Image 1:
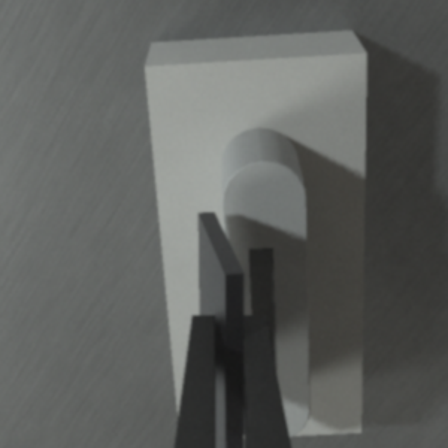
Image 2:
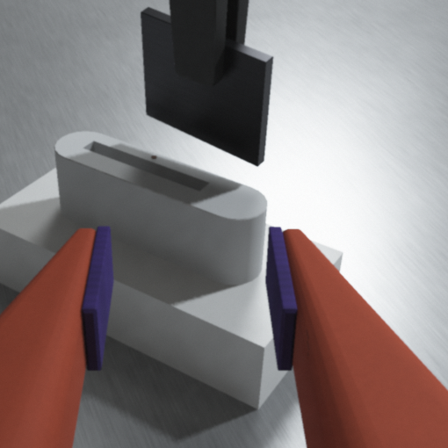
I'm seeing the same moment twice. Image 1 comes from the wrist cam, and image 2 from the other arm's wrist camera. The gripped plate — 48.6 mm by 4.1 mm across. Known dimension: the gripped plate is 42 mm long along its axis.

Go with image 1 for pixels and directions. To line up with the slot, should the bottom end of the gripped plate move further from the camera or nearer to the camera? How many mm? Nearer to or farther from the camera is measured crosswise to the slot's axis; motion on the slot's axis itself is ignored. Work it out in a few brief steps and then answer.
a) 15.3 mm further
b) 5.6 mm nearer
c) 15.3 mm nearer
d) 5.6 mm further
Image 1: leading end at (206, 301), slot at (264, 332)
Image 2: leading end at (203, 137), slot at (144, 164)
Let g be the gap along the axis, d the offset away from image 1's camera, and s the offset to the right in image 1
s ≈ -14.8 mm
In image 1 it looks -9.2 mm out along the axis: 0.51 g + 0.86 d + 0.05 s = -9.2
In image 2 it looks 9.2 mm out along the axis: 0.85 g + 0.31 d - 0.41 s = 9.2
Solving: g = 9.3 mm, d = -15.3 mm
=> a
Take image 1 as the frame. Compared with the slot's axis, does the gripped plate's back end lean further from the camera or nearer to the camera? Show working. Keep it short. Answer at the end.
Leading end at (206, 301)
30 mm back along its center line: (225, 354)
If it were straight, that would be at (205, 364)
The difference has a component of 8.9 px nearer to the camera
At about 3.74 px/mm, that's 8.9 / 3.74 = 2.4 mm
Its back end leans asin(2.4 / 30) = 5° that way, so its leading end points further from the camera
=> nearer
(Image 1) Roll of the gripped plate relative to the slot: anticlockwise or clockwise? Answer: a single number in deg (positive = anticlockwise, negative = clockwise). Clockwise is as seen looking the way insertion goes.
-3
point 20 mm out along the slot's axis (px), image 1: (268, 372)
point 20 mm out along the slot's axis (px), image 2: (143, 114)
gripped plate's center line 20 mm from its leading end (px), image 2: (204, 90)
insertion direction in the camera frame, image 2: [-0.01, 0.79, 0.61]
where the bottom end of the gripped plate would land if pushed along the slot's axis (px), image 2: (202, 160)
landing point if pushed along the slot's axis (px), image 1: (207, 285)
